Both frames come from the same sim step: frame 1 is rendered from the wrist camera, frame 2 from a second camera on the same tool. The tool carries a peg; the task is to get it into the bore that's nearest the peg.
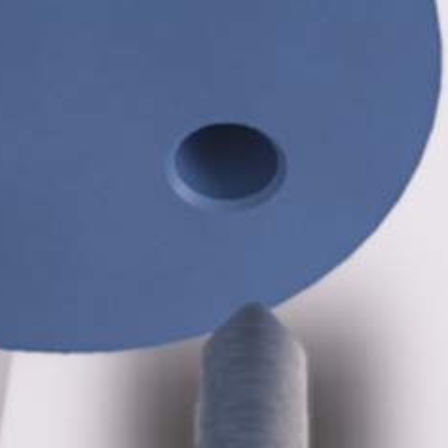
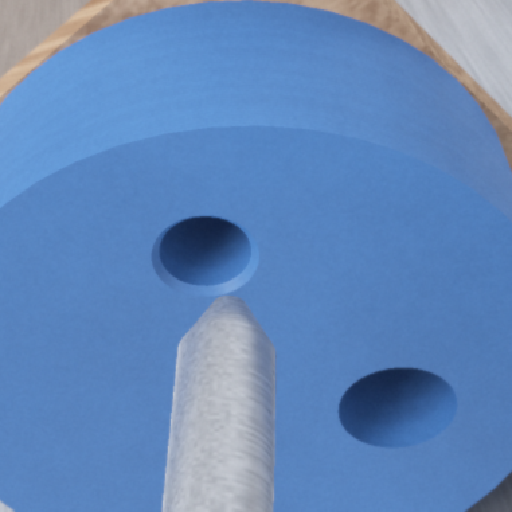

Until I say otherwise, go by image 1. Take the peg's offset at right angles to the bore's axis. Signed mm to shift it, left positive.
3 mm
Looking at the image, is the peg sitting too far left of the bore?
No
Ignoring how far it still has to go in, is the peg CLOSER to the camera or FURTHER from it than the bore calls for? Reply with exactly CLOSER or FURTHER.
FURTHER
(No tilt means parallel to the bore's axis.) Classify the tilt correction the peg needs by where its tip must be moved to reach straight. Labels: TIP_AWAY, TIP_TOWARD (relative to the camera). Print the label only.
TIP_TOWARD
